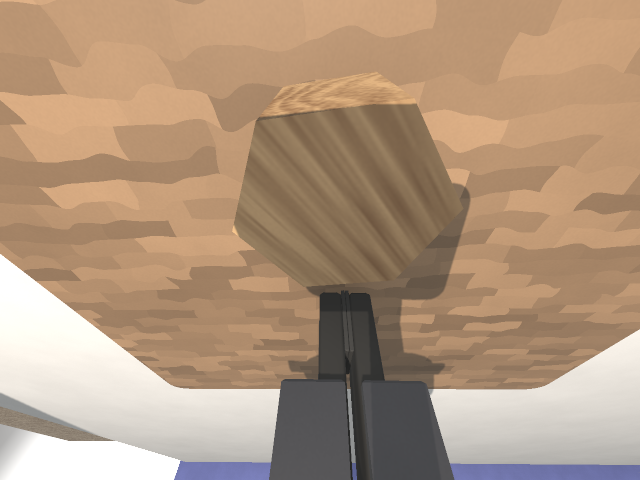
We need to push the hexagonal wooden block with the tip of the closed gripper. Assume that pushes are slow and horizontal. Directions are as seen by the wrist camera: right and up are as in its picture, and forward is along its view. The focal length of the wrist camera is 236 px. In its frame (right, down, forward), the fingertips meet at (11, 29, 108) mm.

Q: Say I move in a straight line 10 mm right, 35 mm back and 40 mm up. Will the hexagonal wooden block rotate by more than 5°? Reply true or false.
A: true

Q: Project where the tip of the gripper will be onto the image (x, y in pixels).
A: (387, 206)

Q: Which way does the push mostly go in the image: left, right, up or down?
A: up
